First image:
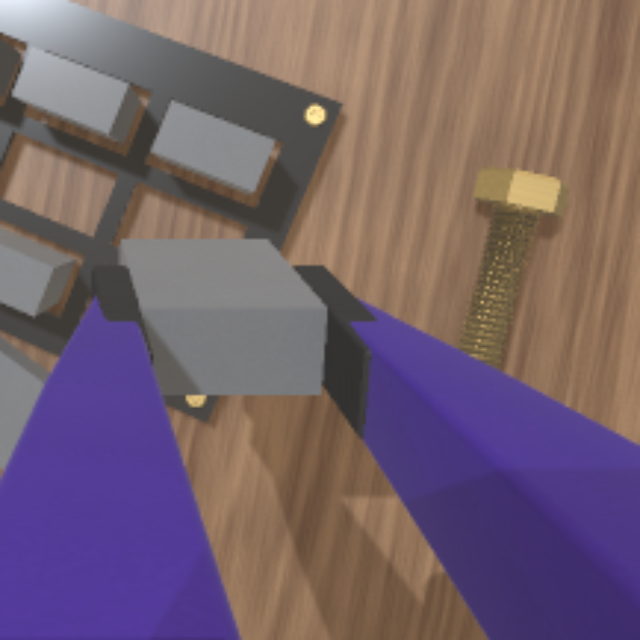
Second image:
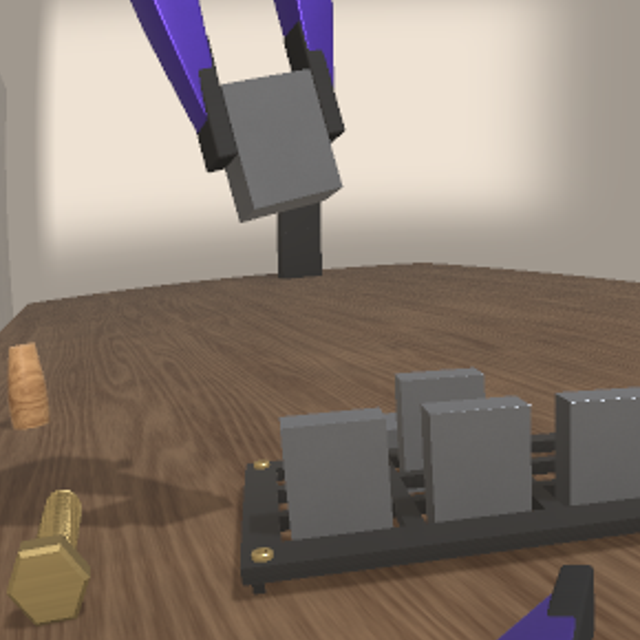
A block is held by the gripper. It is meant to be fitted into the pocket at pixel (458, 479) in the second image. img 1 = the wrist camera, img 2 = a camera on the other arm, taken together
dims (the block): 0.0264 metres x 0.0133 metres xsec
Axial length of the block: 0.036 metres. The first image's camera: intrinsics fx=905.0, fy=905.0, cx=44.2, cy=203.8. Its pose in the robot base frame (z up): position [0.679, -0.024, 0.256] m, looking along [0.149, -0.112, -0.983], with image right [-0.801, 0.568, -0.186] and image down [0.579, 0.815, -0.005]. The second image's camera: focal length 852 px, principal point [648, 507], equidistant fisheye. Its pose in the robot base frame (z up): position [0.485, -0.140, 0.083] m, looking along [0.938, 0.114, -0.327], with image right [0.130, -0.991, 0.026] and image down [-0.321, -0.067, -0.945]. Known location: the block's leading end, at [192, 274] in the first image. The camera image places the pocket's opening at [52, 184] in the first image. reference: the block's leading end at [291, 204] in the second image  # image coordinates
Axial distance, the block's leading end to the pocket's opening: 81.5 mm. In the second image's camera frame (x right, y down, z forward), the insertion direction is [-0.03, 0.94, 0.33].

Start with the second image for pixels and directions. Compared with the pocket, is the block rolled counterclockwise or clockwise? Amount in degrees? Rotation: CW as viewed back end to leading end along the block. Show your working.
Across its leading end, its midline runs from [247, 216] to [333, 194]
Matched to the pocket, that would run from [245, 220] to [337, 189]
So it's rolled about 21° counterclockwise
Final answer: counterclockwise, 21°
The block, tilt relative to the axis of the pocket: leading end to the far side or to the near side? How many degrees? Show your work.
If it were straight, the block would be seen about 92° from end-on
It's seen about 100° from end-on
Its back end leans 100 - 92 = 8° to the far side, so its leading end points to the near side
Final answer: near side, 8°
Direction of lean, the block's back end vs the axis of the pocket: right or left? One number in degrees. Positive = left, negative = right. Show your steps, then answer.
Leading end at [291, 204]
30 mm back along its center line: [263, 104]
If it were straight, that would be at [291, 95]
The difference has a component of 29.9 px left
At about 3.63 px/mm, that's 29.9 / 3.63 = 8.2 mm
Its back end leans asin(8.2 / 30) = 16° that way, so its leading end points right
Final answer: 16
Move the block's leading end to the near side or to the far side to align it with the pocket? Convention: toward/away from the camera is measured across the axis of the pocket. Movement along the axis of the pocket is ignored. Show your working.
Leading end at [291, 204], pocket at [458, 479]
Gap along the axis ≈ 81.5 mm
Pushed straight in, it lands at [308, 494]
Its miss has a component of 3.4 px to the near side
Scale that way ≈ 1.03 px/mm
Offset = 3.4 / 1.03 = 3.3 mm
Final answer: far side
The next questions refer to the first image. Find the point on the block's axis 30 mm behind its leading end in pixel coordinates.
[224, 337]
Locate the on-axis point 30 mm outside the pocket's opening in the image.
[30, 180]
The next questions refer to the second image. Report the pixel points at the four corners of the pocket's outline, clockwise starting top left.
[399, 476], [502, 465], [519, 483], [410, 495]
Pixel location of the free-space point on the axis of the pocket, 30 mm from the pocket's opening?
[454, 379]
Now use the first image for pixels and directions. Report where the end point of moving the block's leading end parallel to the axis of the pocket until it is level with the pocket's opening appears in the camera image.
[200, 252]
